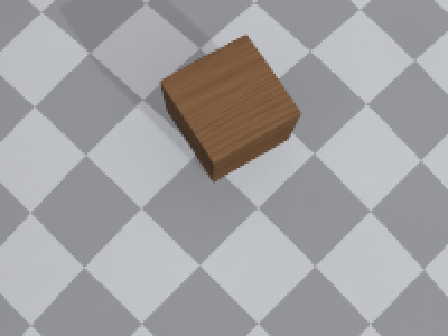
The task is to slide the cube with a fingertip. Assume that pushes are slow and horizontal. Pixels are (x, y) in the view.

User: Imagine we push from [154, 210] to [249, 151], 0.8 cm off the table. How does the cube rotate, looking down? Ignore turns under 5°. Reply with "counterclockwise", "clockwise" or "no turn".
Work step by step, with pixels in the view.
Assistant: In the view, it goes mostly right.
The center of mass is at [229, 111]. Projected to the push's height, it's at [228, 118].
The push's line passes below the center of mass.
Pushing right, below the center of mass, turns it counterclockwise.
Answer: counterclockwise
